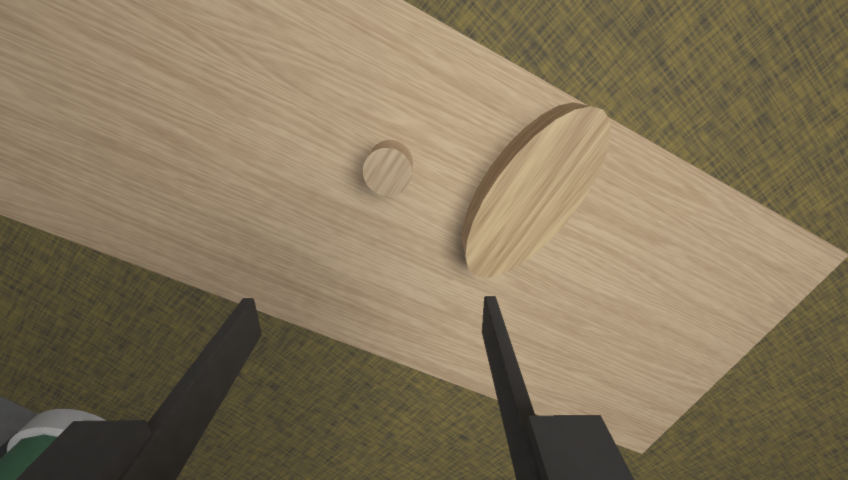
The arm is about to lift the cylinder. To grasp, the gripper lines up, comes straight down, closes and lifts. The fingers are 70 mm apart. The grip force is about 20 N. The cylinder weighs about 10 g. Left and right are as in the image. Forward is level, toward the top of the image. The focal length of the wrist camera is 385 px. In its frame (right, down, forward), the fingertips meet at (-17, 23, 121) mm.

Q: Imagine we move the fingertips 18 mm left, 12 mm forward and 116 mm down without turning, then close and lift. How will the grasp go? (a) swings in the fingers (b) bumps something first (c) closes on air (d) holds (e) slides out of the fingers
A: c

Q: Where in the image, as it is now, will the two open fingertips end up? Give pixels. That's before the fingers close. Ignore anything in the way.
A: (300, 180) and (421, 179)

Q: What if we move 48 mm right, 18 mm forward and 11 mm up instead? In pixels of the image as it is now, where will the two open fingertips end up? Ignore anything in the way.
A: (411, 281) and (669, 279)

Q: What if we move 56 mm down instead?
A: (307, 241) and (463, 240)

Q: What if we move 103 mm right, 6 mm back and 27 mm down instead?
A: (555, 286) and (734, 284)

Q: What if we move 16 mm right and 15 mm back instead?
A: (316, 354) and (528, 351)

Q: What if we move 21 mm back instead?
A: (270, 368) and (478, 366)

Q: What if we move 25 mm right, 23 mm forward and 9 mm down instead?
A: (338, 237) and (562, 235)
